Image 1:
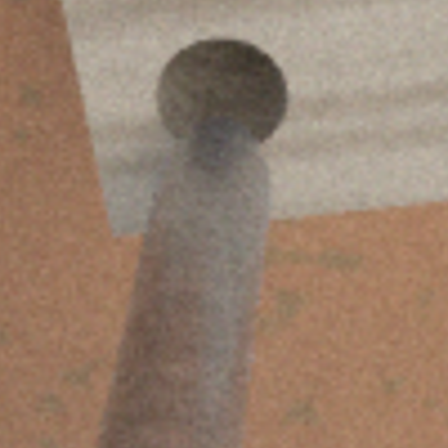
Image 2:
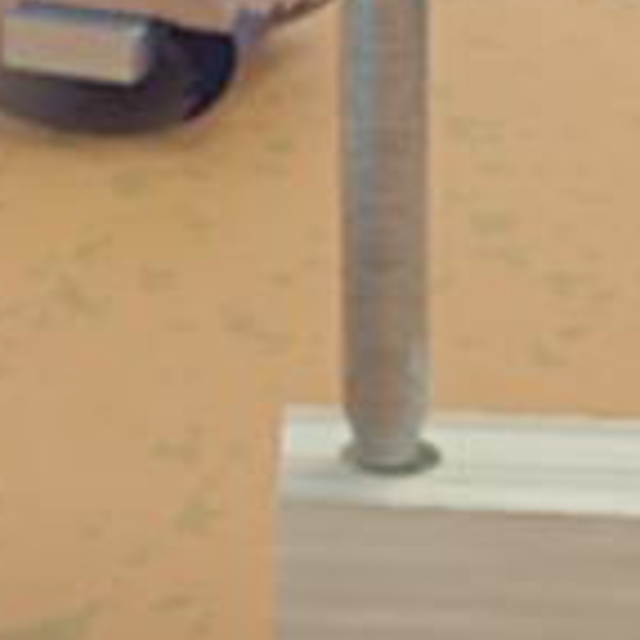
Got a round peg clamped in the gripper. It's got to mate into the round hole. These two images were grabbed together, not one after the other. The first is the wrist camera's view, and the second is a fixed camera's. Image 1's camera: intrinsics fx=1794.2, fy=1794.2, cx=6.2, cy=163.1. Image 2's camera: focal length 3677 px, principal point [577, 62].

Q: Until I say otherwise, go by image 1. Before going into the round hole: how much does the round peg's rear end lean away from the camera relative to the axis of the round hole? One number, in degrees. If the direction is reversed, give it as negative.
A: 1

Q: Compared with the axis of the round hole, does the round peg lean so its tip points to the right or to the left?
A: Right

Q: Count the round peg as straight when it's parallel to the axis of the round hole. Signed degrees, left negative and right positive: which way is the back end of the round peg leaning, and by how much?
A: -3°

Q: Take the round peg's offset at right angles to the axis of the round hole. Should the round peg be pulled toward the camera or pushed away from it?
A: pulled

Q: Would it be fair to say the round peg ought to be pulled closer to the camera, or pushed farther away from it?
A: pulled
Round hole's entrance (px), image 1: [221, 97]
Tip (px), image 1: [220, 149]
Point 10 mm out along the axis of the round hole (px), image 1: [217, 156]
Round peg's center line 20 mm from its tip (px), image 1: [197, 281]
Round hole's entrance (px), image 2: [390, 454]
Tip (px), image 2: [385, 453]
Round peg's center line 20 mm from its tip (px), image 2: [384, 276]
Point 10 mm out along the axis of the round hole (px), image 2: [395, 368]
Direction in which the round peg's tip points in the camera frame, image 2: [-0.01, 0.95, 0.31]
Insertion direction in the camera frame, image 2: [-0.06, 0.95, 0.31]
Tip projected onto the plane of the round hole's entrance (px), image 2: [385, 469]
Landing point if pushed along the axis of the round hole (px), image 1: [221, 138]

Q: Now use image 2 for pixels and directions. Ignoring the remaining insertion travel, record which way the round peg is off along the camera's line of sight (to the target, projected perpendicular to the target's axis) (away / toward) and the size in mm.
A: Toward, 3.8 mm

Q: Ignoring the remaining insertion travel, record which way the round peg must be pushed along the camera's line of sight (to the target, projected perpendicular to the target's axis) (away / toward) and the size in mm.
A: Away, 3.8 mm
